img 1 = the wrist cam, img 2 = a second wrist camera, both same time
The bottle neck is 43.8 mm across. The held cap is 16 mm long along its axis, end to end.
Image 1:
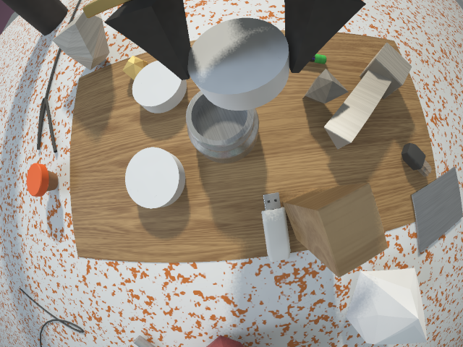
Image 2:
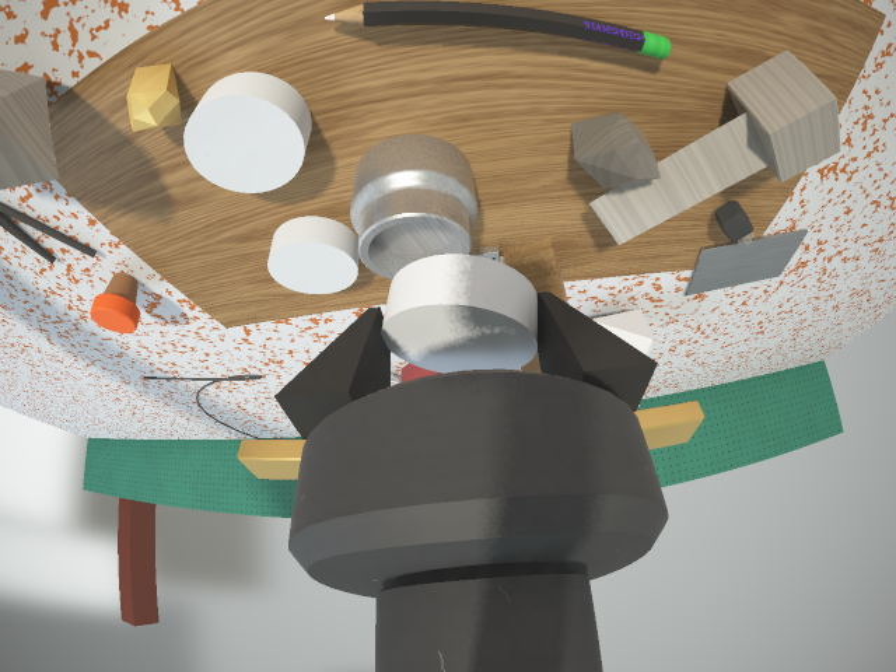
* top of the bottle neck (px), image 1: (218, 113)
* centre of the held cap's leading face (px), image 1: (242, 70)
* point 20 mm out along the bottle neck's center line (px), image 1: (214, 99)
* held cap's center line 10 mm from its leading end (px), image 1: (238, 58)
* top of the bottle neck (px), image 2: (415, 252)
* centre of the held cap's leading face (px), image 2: (463, 300)
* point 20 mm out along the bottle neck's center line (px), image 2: (416, 297)
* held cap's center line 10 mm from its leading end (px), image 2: (460, 327)
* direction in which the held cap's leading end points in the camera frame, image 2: [0.11, -0.88, 0.45]
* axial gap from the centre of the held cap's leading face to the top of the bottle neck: 29 mm
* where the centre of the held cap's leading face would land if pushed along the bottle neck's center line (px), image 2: (456, 229)
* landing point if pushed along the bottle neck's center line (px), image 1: (244, 95)

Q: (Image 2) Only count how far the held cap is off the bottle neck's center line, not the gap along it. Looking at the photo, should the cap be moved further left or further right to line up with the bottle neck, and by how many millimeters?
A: Further left, 16 mm

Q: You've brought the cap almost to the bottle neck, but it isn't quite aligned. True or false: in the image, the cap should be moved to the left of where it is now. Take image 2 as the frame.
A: True

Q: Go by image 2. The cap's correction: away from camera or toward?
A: Away from the camera.

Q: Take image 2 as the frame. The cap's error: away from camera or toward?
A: Toward the camera.

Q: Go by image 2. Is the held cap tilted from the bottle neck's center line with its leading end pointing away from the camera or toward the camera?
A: away

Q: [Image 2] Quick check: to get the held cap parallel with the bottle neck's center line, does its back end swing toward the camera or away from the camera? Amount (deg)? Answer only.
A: 2 degrees away
